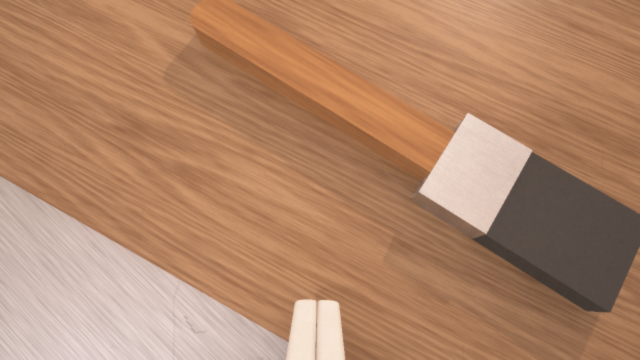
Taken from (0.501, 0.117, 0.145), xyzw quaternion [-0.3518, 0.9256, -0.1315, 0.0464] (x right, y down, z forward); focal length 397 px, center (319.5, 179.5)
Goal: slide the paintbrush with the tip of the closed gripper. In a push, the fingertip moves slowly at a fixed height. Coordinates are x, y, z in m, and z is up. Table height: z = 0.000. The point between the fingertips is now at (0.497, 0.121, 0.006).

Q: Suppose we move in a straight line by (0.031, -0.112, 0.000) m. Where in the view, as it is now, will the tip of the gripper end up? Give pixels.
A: (442, 43)

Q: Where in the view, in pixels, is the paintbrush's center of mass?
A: (424, 148)

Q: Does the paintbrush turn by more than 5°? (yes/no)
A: yes
